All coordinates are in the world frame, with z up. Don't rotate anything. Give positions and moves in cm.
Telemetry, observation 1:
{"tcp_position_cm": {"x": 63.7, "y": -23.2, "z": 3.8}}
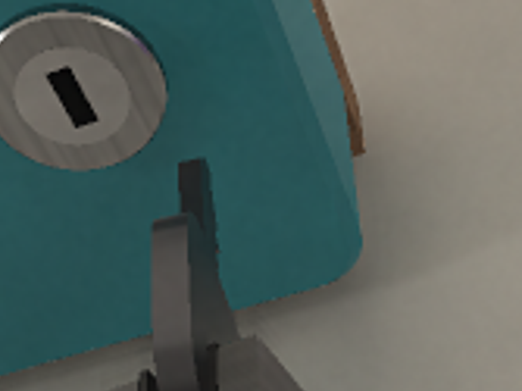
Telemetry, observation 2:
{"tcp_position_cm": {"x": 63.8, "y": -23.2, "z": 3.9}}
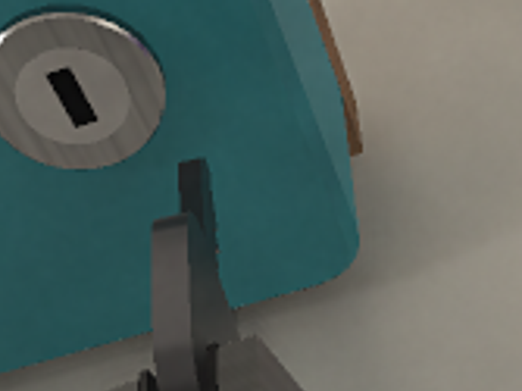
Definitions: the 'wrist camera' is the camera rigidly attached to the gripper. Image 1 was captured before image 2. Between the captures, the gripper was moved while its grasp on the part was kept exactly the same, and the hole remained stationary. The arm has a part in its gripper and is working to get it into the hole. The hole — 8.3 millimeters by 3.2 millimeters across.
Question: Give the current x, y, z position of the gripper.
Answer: {"x": 63.8, "y": -23.2, "z": 3.9}

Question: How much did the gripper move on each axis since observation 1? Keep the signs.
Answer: {"x": 0.1, "y": 0.0, "z": 0.1}
